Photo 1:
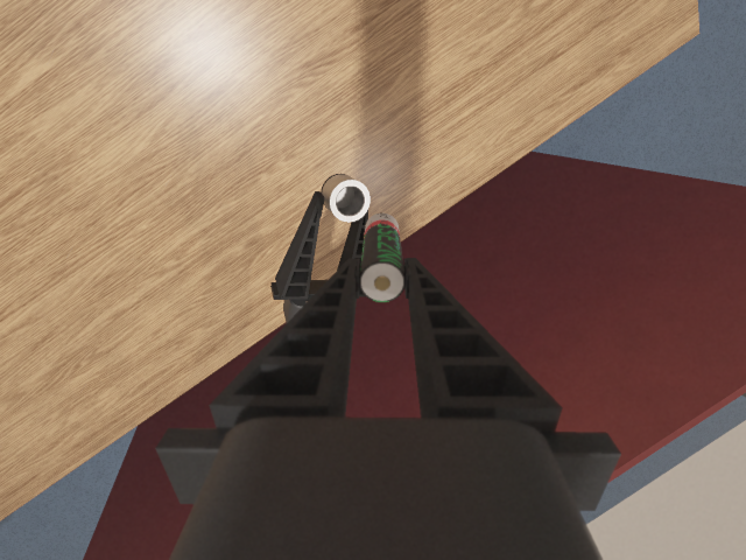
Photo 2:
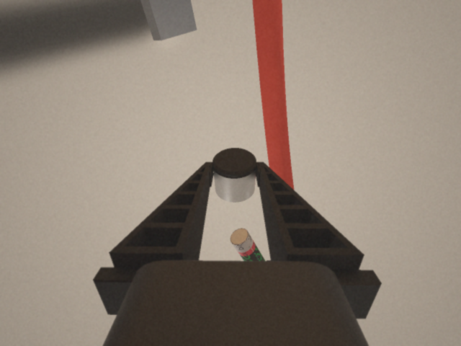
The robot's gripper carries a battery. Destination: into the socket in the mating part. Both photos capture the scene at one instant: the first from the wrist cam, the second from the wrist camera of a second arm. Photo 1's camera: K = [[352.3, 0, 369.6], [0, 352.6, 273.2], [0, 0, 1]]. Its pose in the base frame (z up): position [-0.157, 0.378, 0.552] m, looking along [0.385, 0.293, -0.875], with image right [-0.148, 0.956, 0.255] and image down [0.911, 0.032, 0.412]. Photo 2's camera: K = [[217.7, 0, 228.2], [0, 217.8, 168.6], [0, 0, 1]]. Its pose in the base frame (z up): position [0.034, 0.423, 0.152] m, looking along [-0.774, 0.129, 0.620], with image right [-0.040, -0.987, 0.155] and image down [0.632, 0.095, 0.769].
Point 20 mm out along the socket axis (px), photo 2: (235, 203)
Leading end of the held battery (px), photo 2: (239, 236)
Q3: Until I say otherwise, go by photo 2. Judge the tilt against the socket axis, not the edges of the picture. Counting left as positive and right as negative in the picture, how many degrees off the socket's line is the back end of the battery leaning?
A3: -23°
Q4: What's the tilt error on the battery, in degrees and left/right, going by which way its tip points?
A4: 23° left
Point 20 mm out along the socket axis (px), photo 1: (359, 207)
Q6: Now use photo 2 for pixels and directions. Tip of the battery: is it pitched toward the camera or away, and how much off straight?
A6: Away, 5°
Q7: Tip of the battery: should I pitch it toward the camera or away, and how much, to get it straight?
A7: Toward, 5°
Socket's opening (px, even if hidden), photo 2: (234, 187)
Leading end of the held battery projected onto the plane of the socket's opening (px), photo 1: (346, 201)
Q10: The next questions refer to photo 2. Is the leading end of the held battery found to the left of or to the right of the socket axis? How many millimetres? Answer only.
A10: 3.1 mm right
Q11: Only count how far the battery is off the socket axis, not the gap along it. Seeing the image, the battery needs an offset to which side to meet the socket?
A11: The left
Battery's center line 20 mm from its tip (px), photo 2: (246, 247)
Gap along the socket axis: 70.3 mm
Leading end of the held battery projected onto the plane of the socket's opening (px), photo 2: (238, 188)
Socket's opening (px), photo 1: (350, 201)
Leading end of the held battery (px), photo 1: (381, 229)
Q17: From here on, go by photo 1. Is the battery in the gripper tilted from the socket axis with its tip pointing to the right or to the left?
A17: Right
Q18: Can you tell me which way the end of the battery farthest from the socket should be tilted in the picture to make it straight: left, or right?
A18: Right
